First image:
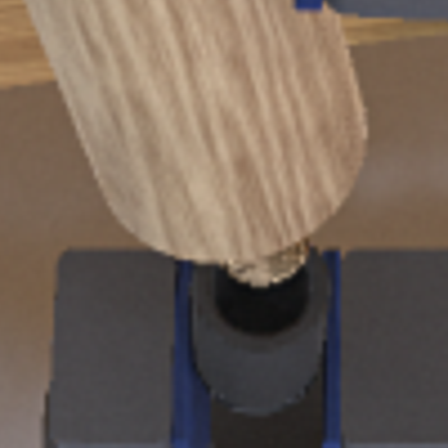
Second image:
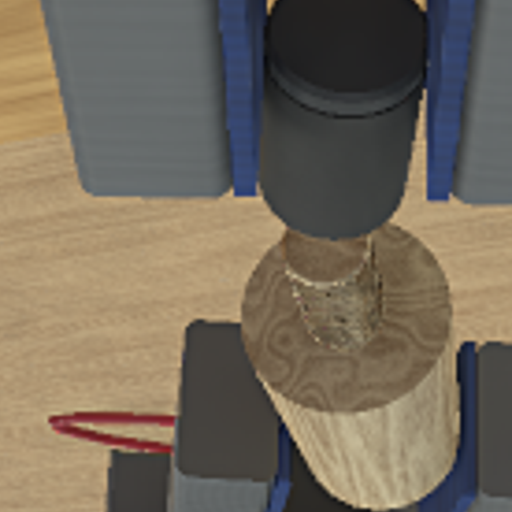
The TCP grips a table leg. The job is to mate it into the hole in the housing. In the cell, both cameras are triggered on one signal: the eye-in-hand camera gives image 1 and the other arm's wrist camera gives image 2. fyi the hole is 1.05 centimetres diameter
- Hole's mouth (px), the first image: (261, 285)
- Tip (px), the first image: (263, 242)
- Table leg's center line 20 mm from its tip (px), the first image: (230, 141)
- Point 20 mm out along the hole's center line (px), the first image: (265, 216)
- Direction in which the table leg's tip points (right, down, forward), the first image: [0.26, 0.48, 0.84]
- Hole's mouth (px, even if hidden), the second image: (332, 178)
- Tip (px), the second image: (325, 243)
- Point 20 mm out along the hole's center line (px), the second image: (321, 275)
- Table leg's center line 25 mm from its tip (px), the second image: (349, 326)
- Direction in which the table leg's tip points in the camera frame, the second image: [-0.14, -0.35, -0.92]
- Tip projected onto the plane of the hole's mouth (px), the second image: (332, 178)
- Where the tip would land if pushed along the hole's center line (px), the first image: (261, 285)
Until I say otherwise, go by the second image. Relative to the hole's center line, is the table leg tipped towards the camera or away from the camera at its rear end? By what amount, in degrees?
7° away
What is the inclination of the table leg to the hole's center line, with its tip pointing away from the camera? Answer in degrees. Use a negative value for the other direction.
-7
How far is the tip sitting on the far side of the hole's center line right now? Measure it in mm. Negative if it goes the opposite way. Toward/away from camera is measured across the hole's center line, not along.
0
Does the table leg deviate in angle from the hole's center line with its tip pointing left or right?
Left
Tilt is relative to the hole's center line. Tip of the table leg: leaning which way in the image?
Left
